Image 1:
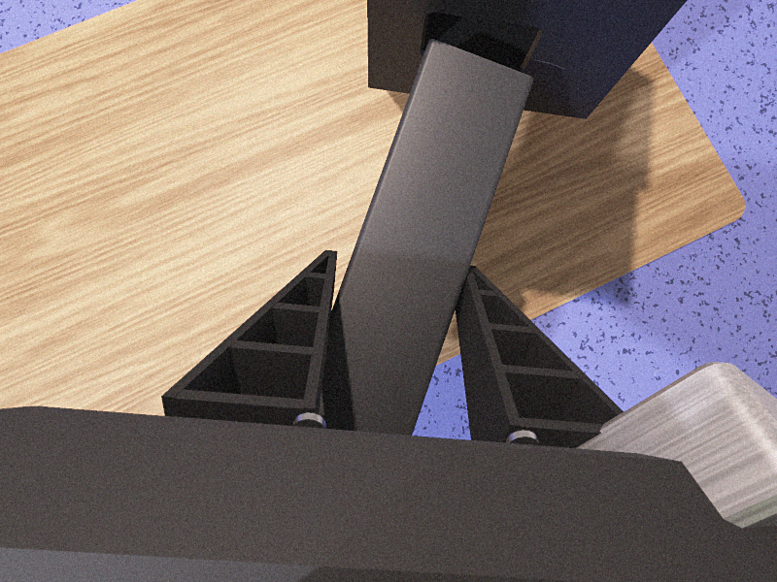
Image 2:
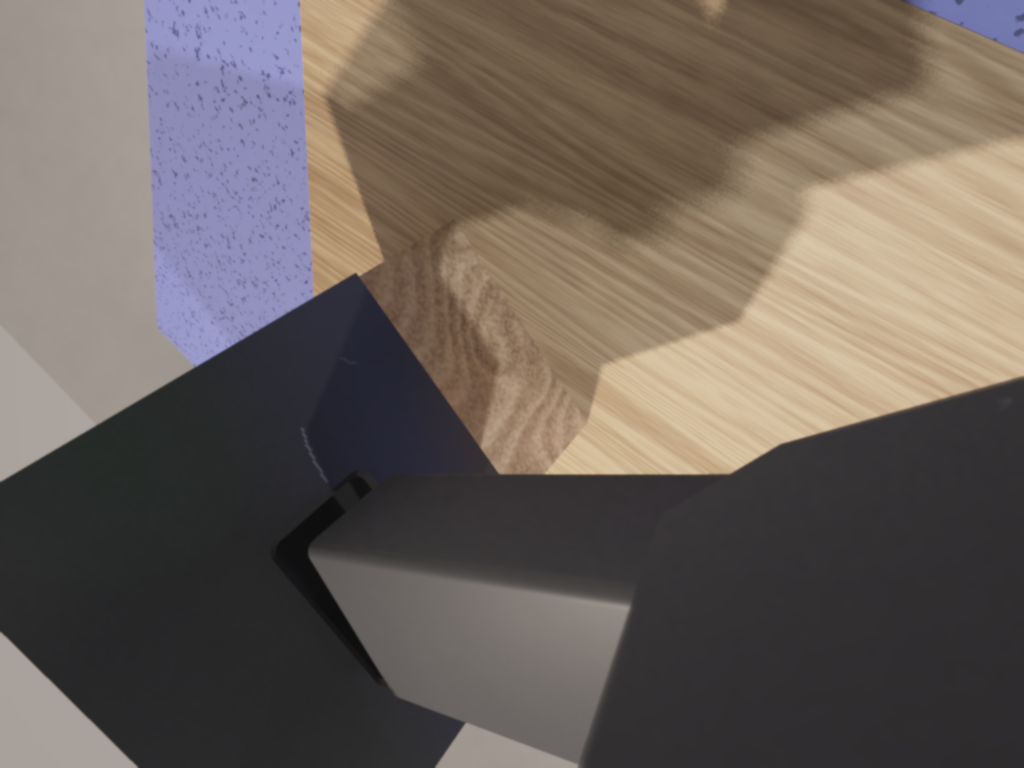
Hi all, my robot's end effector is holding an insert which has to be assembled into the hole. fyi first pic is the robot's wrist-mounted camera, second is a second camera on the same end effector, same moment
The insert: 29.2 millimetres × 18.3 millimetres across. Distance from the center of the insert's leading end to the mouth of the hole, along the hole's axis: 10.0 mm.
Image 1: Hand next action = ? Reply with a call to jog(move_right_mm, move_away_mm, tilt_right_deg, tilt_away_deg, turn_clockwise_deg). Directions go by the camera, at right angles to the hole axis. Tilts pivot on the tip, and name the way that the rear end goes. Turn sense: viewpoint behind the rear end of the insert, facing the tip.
jog(-0.1, 1.3, 12, -4, -4)
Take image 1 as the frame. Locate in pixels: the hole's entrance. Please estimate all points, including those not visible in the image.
x=477, y=43
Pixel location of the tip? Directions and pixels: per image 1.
x=474, y=73
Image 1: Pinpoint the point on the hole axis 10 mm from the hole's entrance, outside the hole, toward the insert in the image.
x=473, y=76
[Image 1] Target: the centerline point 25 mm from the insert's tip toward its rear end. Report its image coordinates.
x=445, y=158
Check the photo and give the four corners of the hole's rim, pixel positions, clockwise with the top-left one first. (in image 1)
x=429, y=14, x=540, y=30, x=520, y=69, x=422, y=55
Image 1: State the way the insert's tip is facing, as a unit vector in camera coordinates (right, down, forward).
[0.33, -0.94, 0.07]
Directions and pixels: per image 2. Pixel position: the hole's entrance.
x=373, y=575
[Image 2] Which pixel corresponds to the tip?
x=396, y=583
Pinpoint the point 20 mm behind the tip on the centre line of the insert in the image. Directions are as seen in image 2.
x=493, y=601
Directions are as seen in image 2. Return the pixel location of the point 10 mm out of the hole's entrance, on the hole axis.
x=402, y=577
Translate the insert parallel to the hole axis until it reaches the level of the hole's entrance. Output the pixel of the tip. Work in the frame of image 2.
x=368, y=581
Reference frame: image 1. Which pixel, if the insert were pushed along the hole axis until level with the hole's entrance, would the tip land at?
x=478, y=40
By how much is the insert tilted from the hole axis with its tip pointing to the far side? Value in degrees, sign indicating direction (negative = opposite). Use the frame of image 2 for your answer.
-11.8
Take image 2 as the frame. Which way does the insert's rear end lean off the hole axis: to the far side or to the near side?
far side
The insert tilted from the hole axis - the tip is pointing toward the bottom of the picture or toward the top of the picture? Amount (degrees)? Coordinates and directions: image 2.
3.8° up
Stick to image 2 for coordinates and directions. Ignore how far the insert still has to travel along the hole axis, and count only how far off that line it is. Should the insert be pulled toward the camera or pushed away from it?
pushed
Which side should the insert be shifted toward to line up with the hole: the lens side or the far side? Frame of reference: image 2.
the far side
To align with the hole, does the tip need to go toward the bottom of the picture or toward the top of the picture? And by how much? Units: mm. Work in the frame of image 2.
1.0 mm up
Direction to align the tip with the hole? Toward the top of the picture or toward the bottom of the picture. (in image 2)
up
